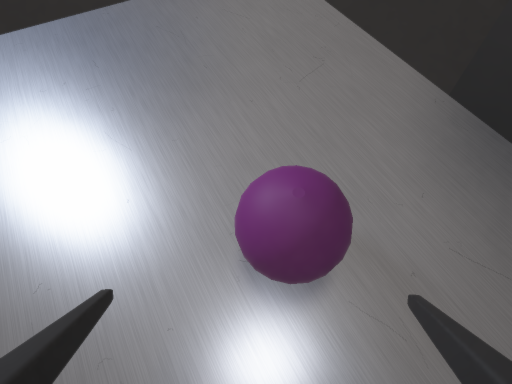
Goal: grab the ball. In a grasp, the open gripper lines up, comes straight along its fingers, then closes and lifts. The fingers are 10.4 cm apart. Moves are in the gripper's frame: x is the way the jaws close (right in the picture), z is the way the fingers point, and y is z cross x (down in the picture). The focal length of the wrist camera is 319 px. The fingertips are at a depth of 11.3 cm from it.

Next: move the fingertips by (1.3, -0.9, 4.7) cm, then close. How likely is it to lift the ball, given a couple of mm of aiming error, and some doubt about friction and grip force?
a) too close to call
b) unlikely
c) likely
c

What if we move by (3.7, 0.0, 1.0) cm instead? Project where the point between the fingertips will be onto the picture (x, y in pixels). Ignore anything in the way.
(357, 284)
